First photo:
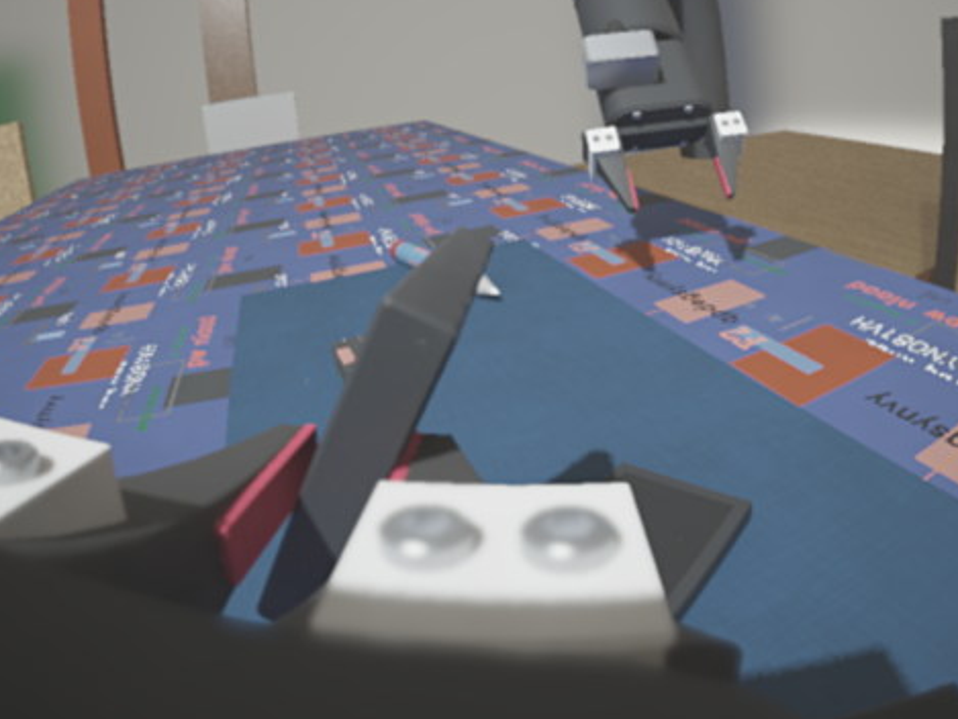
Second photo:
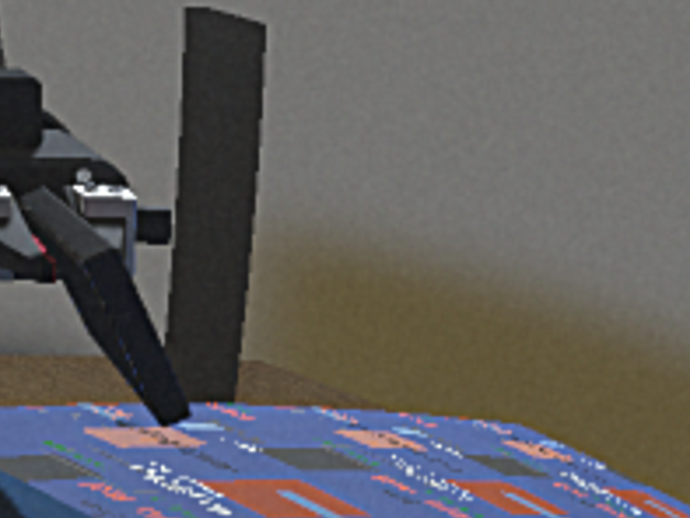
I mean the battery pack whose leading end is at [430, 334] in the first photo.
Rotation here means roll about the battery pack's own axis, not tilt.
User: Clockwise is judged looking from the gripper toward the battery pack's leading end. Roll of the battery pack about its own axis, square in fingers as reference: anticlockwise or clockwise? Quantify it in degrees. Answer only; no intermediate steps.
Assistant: clockwise, 25.8°
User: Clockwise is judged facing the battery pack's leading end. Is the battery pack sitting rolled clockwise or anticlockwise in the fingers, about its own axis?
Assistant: anticlockwise
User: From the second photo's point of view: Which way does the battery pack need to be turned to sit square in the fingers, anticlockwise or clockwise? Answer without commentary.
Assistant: clockwise
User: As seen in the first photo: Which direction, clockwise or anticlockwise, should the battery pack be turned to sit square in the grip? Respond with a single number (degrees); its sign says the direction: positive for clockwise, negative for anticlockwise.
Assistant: -25.8
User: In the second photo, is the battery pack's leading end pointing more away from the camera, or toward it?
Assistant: toward
